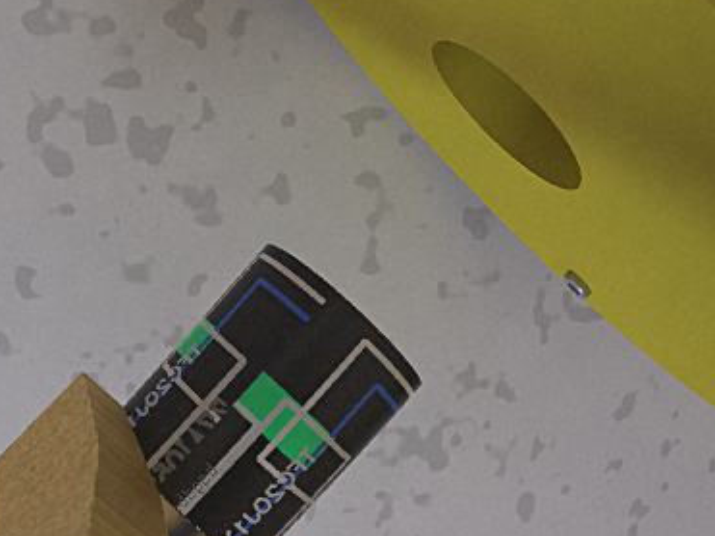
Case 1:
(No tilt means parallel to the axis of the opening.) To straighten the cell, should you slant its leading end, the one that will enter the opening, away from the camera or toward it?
toward

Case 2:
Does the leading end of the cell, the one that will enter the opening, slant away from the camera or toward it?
away

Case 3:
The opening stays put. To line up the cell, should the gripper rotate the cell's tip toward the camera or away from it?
Rotate the tip 3° toward the camera.

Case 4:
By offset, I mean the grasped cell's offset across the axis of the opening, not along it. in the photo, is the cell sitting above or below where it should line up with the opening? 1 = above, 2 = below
2

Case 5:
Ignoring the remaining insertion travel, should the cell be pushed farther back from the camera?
Yes.

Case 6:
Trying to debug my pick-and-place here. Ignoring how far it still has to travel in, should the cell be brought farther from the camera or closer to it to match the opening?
Farther

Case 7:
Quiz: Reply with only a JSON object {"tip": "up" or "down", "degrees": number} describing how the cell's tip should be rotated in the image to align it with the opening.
{"tip": "down", "degrees": 3}

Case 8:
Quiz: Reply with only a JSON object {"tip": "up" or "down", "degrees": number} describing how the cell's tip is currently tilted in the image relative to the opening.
{"tip": "up", "degrees": 3}

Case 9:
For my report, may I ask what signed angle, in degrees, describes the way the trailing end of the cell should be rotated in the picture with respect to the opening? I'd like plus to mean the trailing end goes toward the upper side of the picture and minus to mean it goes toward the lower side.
+3°
